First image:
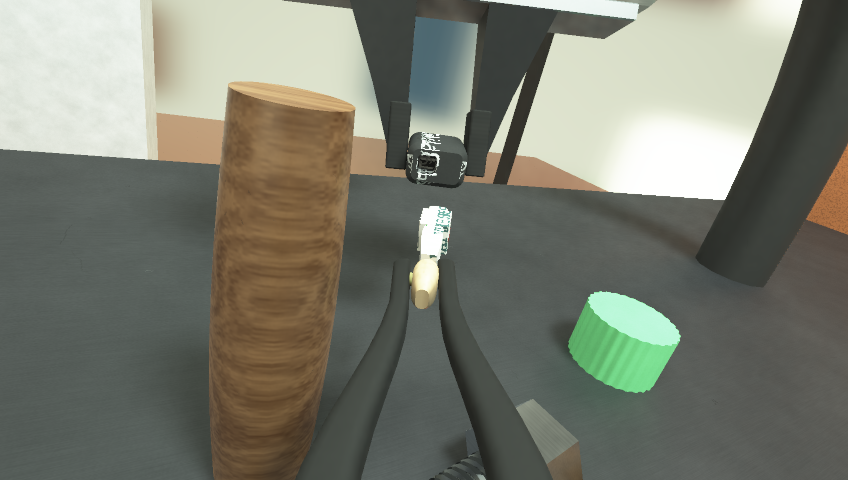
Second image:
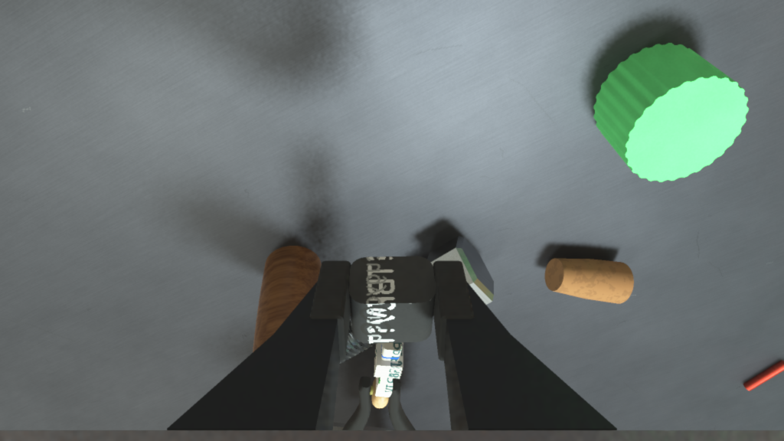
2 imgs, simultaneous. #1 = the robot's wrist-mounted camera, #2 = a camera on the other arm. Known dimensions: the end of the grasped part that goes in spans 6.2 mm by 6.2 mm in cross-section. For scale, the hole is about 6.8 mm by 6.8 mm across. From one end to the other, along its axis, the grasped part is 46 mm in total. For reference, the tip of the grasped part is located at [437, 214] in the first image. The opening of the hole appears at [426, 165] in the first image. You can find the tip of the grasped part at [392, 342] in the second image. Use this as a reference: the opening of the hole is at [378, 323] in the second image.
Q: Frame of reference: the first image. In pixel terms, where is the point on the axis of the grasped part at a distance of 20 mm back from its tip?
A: [432, 244]

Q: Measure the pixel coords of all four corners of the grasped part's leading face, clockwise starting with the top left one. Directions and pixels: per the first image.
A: [429, 204], [448, 207], [445, 223], [427, 221]

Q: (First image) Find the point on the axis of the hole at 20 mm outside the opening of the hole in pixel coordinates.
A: [427, 182]

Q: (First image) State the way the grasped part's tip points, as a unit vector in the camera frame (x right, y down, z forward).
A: [0.11, -0.50, 0.86]

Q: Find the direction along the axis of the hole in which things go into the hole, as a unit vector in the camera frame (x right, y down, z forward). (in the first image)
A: [-0.01, -0.44, 0.90]

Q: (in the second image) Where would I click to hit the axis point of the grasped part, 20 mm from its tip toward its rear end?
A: [385, 369]

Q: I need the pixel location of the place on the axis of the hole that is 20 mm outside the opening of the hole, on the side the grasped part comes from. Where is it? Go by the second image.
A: [379, 361]

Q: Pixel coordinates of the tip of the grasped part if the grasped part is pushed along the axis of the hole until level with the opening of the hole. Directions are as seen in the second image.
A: [393, 297]

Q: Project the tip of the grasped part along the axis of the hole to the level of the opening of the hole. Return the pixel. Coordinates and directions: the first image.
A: [435, 190]

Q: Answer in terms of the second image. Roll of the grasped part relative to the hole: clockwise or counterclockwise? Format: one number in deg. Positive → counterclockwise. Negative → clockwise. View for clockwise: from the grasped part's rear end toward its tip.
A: 3

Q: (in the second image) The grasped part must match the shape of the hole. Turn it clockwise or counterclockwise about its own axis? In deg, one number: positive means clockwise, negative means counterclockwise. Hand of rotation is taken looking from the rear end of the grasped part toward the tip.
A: 3

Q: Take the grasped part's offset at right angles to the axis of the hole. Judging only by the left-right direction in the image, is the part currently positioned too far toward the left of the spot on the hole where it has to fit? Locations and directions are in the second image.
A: No

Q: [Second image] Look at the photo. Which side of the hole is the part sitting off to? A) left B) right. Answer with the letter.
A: B

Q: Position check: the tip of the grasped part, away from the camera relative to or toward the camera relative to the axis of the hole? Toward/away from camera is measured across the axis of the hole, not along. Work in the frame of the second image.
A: away

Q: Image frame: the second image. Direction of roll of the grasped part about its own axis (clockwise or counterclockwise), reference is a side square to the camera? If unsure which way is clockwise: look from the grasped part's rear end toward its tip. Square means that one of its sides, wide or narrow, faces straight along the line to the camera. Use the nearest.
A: clockwise

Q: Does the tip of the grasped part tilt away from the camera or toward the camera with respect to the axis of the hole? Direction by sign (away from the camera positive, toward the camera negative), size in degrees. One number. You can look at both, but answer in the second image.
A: -5

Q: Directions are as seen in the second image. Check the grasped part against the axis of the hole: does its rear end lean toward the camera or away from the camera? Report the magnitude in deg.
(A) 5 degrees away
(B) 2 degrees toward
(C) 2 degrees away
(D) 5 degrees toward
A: A

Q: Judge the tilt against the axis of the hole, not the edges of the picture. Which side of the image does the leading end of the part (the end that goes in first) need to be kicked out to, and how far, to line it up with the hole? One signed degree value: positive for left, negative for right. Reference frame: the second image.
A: 6°

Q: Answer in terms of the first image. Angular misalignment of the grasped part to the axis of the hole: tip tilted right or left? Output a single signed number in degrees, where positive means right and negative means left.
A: 7

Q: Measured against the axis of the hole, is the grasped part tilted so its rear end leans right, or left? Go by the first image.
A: left
